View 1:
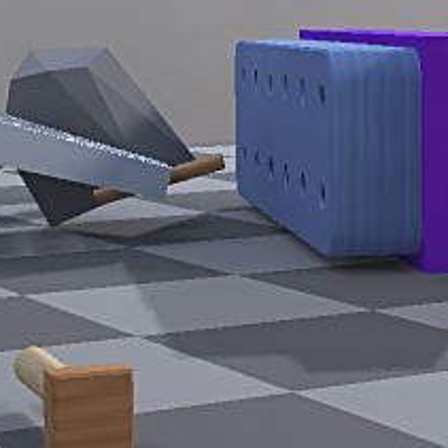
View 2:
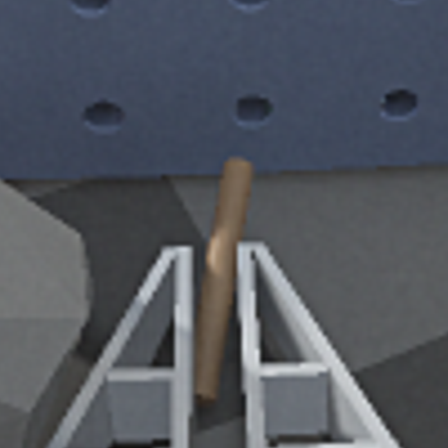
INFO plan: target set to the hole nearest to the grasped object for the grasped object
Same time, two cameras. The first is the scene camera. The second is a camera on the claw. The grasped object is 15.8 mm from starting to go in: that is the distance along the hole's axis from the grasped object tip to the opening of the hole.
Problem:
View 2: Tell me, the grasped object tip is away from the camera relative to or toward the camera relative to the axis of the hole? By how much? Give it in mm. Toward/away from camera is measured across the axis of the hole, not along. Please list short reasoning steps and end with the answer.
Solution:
View 2: tip at [238, 166], hole at [252, 112]
View 1: tip at [223, 160], hole at [286, 176]
Let g be the gap along the axis, d the offset away from view 2's camera, and s the offset to the right in view 2
s ≈ -2.4 mm
In view 2 it looks 7.4 mm out along the axis: 0.67 g + 0.74 d + 0.01 s = 7.4
In view 1 it looks 15.9 mm out along the axis: 0.98 g + 0.01 d - 0.18 s = 15.9
Solving: g = 15.8 mm, d = -4.3 mm
Answer: Toward, 4.3 mm
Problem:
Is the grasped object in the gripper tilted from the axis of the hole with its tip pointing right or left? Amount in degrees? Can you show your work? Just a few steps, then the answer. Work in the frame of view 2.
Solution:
Tip at [238, 166]
30 mm back along its center line: [204, 369]
If it were straight, that would be at [247, 339]
The difference has a component of 47.1 px left
At about 8.06 px/mm, that's 47.1 / 8.06 = 5.8 mm
Its rear end leans asin(5.8 / 30) = 11° that way, so its tip points right
Answer: Right, 11°
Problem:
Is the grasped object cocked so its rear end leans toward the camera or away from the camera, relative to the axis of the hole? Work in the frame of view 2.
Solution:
Away
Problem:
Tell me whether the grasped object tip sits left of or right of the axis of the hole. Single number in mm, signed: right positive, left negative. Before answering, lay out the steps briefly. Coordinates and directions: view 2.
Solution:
Tip at [238, 166], hole at [252, 112]
Gap along the axis ≈ 15.8 mm
Pushed straight in, it lands at [235, 92]
Its miss has a component of 16.1 px left
Scale that way ≈ 6.62 px/mm
Offset = 16.1 / 6.62 = 2.4 mm
Answer: -2.4
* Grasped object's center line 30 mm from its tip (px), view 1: [111, 193]
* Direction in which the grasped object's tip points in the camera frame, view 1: [0.95, -0.29, -0.12]
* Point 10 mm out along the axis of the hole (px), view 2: [255, 158]
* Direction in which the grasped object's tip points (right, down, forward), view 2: [0.13, -0.79, 0.60]
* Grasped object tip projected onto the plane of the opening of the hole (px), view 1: [284, 159]
